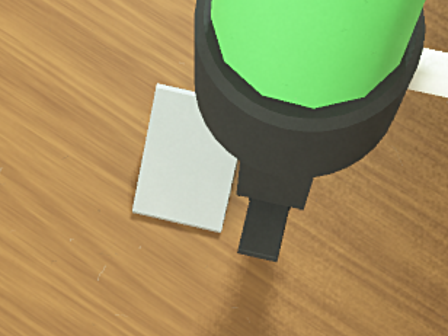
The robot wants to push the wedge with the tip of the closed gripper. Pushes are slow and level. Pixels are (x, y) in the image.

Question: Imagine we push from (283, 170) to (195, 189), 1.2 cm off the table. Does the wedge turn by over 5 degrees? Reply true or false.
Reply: true
